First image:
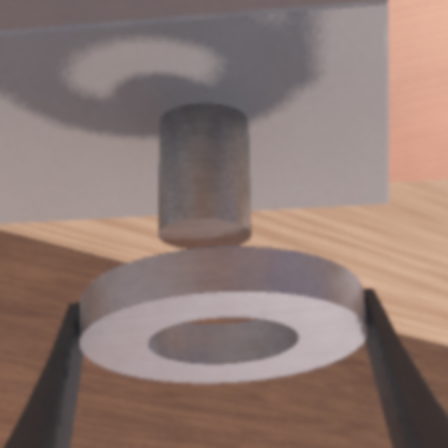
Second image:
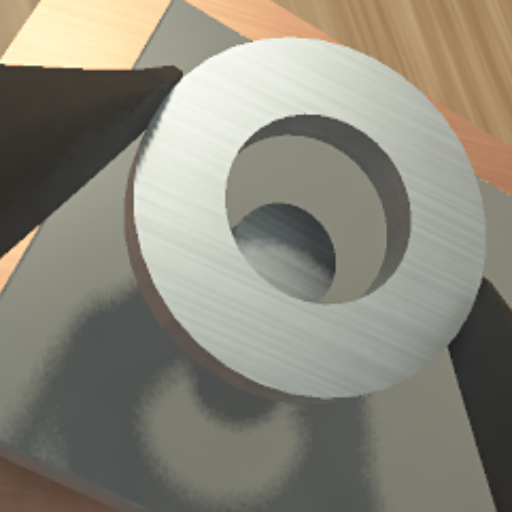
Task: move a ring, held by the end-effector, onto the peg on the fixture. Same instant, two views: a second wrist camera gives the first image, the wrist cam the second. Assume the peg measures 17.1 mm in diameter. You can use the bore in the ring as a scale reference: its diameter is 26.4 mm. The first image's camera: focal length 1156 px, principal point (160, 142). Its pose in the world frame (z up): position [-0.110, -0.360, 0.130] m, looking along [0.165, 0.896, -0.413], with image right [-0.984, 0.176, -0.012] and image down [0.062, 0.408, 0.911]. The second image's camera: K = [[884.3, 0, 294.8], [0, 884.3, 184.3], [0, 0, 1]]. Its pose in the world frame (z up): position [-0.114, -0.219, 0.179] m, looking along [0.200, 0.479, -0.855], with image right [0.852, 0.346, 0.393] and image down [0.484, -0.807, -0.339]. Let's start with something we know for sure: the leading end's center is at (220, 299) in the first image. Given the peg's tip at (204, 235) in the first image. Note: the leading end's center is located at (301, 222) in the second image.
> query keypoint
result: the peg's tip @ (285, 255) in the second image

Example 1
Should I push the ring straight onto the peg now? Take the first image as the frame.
No. Swing the ring's tail end 2.4 deg left and 3.3 deg to the far side, pivoting on its leading end. Then push it straight on.
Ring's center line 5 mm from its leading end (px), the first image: (222, 326)
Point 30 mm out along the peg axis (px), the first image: (205, 401)
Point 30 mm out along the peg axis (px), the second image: (378, 190)
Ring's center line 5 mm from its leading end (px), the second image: (314, 212)
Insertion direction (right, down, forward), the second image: [-0.39, 0.34, 0.85]
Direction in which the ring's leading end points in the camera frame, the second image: [-0.33, 0.32, 0.89]
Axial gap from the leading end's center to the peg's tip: 12.2 mm
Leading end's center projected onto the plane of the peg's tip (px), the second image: (269, 246)
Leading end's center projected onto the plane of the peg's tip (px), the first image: (220, 234)
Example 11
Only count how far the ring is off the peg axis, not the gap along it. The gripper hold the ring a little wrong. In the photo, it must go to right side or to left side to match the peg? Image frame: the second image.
Right side
